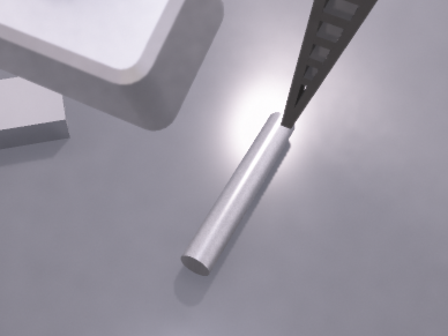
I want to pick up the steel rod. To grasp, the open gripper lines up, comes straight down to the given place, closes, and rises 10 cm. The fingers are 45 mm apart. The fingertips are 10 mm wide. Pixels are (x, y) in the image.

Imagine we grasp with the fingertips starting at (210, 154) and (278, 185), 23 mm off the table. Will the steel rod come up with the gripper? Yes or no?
No
